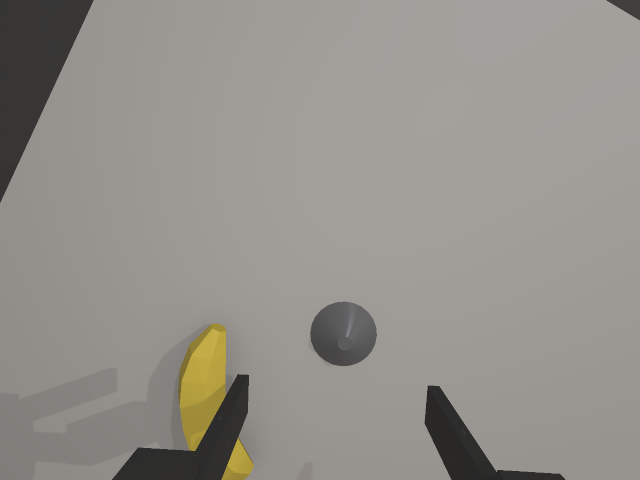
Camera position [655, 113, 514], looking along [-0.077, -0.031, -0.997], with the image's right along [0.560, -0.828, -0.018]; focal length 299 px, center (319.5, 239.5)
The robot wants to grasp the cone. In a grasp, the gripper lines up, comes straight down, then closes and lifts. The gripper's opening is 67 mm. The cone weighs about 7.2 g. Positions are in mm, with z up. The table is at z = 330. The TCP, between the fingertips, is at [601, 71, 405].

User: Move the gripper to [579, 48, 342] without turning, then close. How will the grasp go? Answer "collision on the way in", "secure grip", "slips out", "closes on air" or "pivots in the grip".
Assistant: closes on air

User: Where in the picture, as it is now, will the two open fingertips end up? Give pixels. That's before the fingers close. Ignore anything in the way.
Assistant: [287, 379] and [399, 385]

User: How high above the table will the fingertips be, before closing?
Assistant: 12 mm
